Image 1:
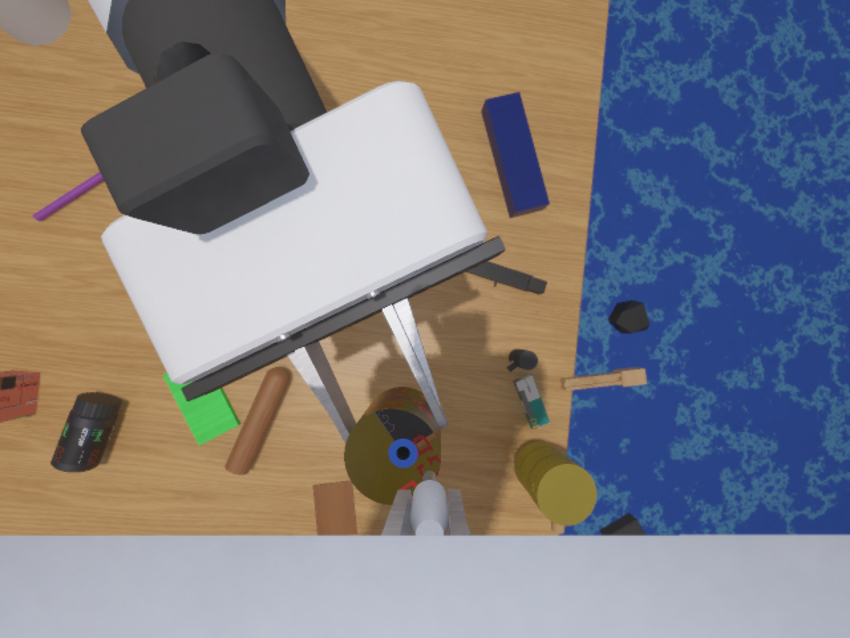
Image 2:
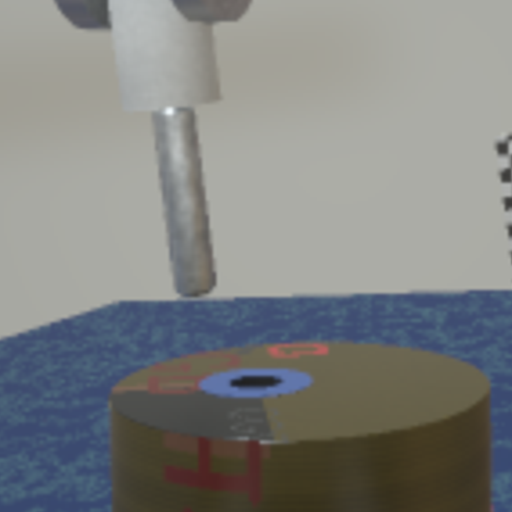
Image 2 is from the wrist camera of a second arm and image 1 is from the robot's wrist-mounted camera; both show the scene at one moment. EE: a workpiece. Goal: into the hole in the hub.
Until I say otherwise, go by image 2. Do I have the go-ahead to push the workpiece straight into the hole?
No. Tilt the workpiece's tail end 6° to the right and 6° further from the camera, pivoting on its leading end. Move the workpiece 5.1 mm to the right and 8.7 mm nearer to the camera. Then slide it straight in.
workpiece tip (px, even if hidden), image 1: (429, 476)
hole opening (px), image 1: (403, 453)
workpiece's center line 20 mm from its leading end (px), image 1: (429, 500)
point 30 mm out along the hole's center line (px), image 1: (391, 499)
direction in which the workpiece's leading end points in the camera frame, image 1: [0.01, 0.11, 0.99]
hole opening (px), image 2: (256, 382)
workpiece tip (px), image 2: (196, 293)
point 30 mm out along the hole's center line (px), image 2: (248, 36)
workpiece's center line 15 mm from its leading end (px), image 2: (176, 136)
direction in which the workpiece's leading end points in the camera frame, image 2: [0.10, 0.99, 0.13]
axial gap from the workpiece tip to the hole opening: 6.6 mm
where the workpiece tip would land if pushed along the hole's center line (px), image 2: (198, 362)
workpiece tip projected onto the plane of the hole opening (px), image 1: (430, 467)

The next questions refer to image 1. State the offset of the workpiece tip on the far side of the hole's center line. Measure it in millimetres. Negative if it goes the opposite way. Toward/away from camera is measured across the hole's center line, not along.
3.3

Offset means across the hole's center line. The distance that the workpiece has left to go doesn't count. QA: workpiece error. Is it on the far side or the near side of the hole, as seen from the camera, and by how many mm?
Far side, 3.3 mm
